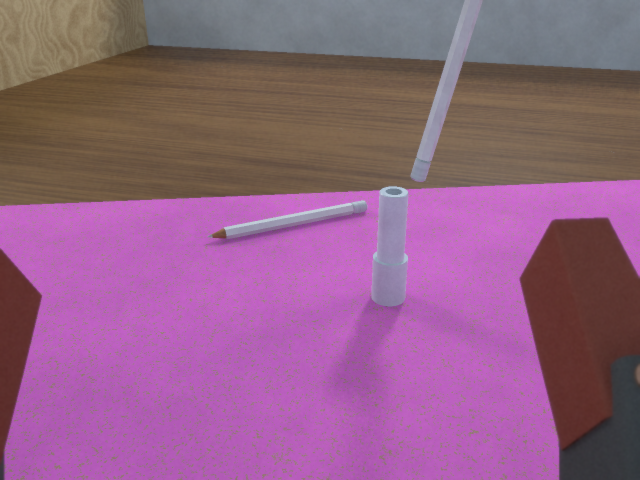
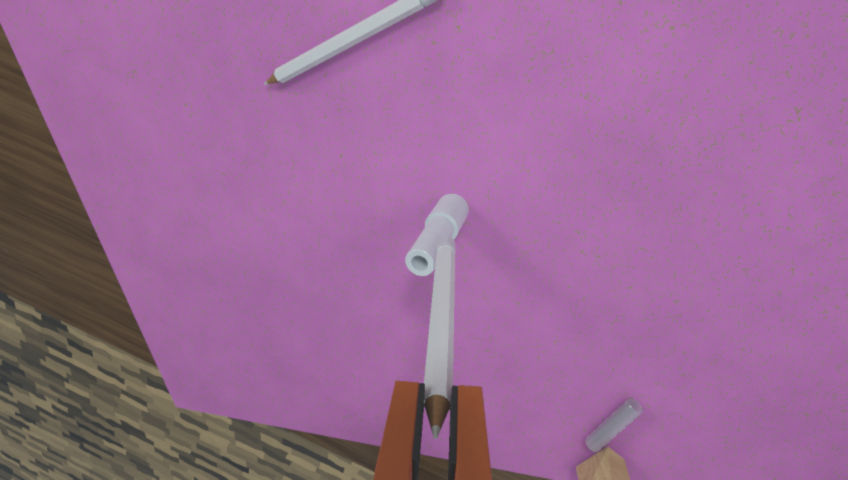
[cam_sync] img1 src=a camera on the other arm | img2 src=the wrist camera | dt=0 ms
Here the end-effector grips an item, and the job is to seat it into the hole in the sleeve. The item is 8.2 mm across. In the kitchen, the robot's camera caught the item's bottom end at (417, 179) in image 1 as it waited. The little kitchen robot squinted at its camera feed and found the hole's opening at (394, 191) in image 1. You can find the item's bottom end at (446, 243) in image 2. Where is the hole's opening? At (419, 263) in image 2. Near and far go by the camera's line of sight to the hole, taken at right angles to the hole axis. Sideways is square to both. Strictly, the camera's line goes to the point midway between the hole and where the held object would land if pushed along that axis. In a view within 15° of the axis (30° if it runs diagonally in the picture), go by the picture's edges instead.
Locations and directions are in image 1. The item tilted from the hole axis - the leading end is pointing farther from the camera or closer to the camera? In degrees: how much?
closer, 7°
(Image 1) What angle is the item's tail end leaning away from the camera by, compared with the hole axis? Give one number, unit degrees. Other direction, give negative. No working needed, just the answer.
7
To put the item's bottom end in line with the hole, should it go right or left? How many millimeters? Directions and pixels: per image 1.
left, 11.5 mm
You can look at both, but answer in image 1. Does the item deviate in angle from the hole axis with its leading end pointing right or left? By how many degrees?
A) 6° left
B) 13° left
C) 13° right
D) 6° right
B
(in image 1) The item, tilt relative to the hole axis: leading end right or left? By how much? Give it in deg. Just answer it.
left, 13°
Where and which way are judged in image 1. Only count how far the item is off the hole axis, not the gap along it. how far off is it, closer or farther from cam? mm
farther, 15.5 mm
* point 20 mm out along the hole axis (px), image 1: (396, 154)
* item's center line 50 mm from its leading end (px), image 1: (446, 85)
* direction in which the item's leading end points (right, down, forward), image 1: [-0.24, 0.90, 0.36]
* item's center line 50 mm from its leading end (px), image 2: (443, 299)
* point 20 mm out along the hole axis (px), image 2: (405, 285)
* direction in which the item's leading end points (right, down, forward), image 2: [0.06, -0.41, 0.91]
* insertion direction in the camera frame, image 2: [0.30, -0.47, 0.83]
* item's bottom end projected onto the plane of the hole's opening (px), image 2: (447, 242)
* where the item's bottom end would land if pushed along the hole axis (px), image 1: (417, 181)
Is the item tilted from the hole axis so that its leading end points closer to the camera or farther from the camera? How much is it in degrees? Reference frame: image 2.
farther, 11°
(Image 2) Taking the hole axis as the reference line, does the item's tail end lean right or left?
right
